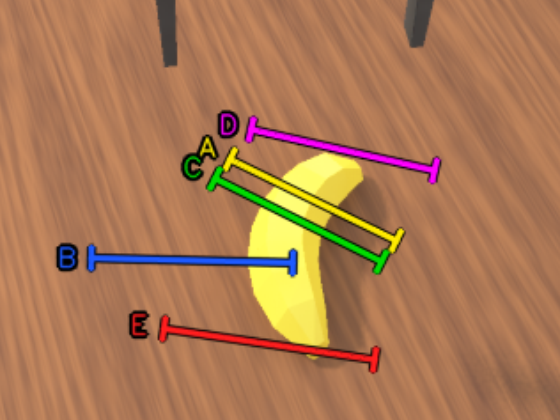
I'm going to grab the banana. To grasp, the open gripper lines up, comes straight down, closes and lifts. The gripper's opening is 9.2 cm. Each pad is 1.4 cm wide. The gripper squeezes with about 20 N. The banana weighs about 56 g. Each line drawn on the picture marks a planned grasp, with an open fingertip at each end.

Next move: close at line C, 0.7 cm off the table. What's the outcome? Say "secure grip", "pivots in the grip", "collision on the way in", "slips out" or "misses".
secure grip
